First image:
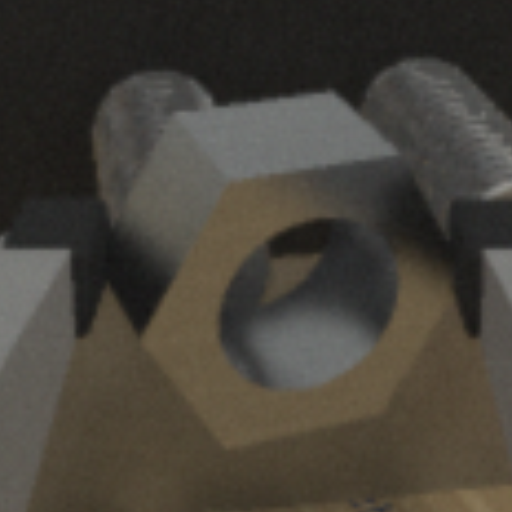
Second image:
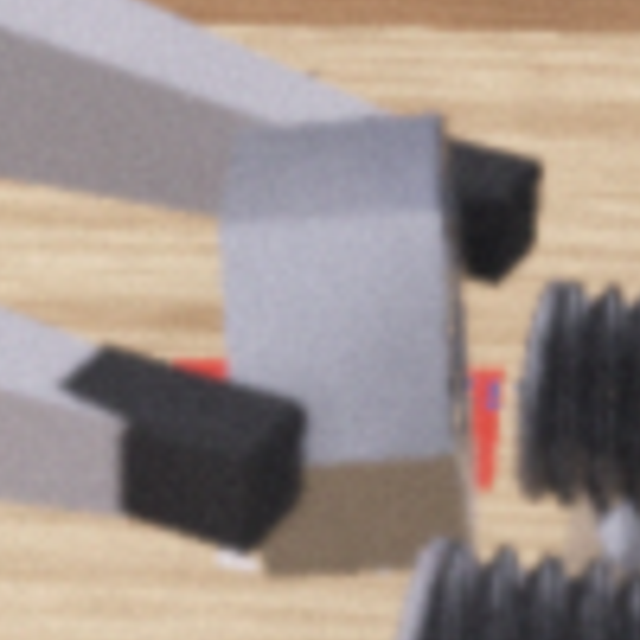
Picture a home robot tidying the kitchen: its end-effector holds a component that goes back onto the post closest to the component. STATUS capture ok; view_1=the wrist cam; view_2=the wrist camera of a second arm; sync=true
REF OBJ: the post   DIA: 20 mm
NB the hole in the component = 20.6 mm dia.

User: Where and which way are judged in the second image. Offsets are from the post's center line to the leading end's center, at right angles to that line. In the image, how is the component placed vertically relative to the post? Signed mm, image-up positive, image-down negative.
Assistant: +3 mm
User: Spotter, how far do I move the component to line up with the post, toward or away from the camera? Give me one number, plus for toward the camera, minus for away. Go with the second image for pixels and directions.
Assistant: -9 mm
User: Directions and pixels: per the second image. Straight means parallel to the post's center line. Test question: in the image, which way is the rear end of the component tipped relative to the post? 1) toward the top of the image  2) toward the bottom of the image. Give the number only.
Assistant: 2
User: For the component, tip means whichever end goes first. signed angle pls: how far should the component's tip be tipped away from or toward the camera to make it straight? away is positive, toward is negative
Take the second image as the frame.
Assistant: -9°
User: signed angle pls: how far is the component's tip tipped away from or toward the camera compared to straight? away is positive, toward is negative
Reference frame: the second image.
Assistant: +9°
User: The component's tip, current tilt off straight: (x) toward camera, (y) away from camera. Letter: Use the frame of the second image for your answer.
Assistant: y
